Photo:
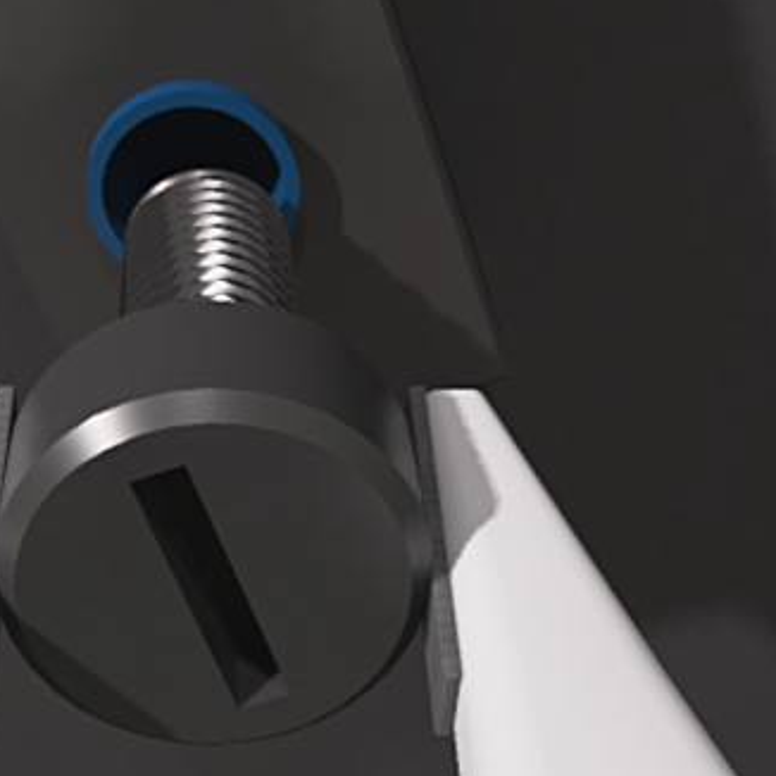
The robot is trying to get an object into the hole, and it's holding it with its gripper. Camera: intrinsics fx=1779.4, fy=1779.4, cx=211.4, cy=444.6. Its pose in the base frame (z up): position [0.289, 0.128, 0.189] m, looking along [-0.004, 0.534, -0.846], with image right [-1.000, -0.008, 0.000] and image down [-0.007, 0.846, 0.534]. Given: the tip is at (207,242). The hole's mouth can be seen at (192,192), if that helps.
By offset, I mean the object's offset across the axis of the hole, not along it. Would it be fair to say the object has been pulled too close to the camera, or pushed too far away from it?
pushed
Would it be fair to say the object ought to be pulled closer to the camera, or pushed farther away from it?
pulled
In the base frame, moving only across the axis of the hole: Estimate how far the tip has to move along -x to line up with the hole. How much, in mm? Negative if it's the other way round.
-1.4
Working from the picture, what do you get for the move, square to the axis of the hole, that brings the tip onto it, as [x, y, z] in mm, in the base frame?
[1.4, -4.3, 0.0]
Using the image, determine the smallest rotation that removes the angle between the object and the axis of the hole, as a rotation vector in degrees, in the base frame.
[0, 1, 0]
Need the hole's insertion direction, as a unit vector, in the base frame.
[0.00, 0.00, -1.00]
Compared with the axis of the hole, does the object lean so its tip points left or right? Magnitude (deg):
Left, 1°
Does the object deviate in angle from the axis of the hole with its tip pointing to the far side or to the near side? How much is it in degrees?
0°
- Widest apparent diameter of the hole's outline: 183 px
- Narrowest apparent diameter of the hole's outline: 167 px
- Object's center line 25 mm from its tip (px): (209,375)
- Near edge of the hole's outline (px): (193,106)
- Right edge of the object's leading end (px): (283,243)
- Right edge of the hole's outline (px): (283,193)
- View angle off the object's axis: 26°
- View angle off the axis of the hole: 24°
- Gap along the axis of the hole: 1.8 mm
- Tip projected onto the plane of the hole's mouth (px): (207,234)
